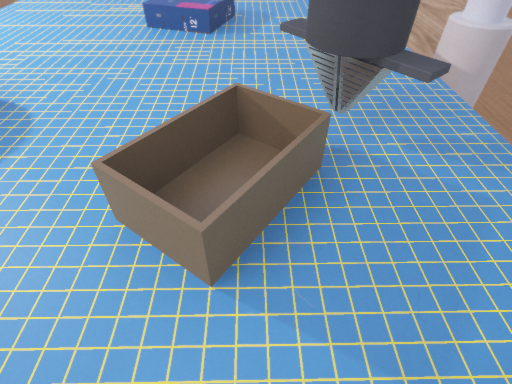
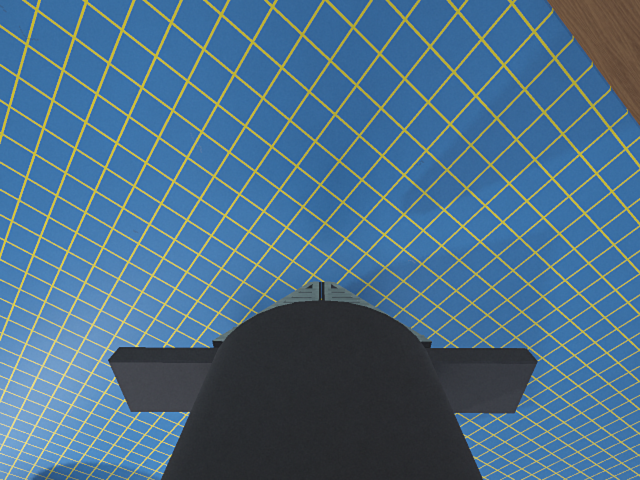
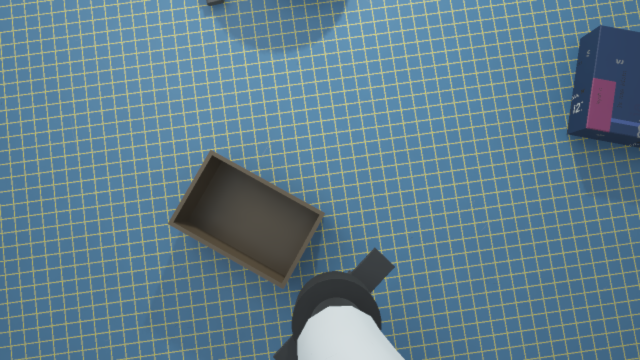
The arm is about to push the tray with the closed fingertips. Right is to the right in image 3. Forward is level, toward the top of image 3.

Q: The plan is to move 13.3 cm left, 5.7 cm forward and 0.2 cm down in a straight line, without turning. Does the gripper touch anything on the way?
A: Yes
